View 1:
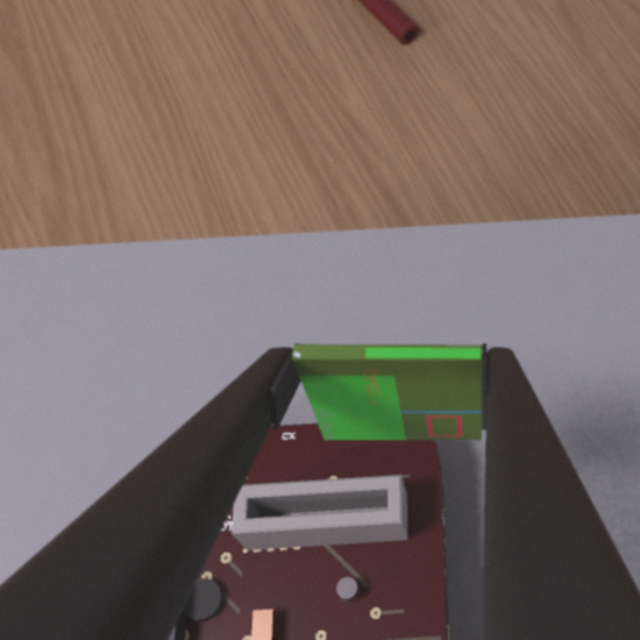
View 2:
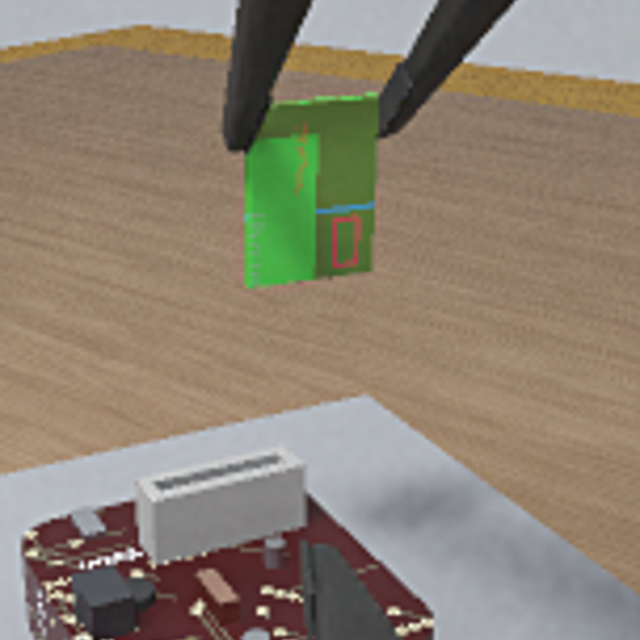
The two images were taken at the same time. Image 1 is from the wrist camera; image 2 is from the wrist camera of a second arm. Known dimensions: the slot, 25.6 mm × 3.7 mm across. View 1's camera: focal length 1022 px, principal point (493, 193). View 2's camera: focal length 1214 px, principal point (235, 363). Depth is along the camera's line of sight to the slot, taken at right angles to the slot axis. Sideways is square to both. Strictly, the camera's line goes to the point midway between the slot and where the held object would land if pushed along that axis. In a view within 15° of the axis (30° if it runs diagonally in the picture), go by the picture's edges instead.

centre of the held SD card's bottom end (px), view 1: (403, 433)
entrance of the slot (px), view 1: (317, 503)
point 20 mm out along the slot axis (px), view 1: (299, 471)
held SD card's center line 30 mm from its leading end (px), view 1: (388, 357)
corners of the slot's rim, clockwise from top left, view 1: (247, 497), (388, 488), (388, 509), (246, 518)
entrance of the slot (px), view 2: (221, 470)
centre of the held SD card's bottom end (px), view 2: (309, 278)
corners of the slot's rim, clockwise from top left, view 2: (153, 481), (278, 452), (287, 460), (160, 490)
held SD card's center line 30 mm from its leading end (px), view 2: (313, 111)
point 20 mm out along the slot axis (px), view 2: (219, 372)
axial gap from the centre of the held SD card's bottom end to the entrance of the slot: 34.7 mm
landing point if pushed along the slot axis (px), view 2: (307, 449)
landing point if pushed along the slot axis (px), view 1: (417, 494)
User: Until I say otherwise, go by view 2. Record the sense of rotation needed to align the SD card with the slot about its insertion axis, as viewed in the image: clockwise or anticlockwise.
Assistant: anticlockwise
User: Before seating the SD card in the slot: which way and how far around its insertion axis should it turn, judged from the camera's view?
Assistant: counterclockwise 4°
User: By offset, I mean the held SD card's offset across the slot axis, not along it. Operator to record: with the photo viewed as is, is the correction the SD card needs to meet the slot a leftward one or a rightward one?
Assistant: Leftward
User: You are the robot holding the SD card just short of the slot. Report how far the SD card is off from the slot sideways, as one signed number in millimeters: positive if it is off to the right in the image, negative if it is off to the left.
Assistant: +16.1 mm
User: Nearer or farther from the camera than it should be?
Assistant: farther
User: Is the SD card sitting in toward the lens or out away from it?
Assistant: out
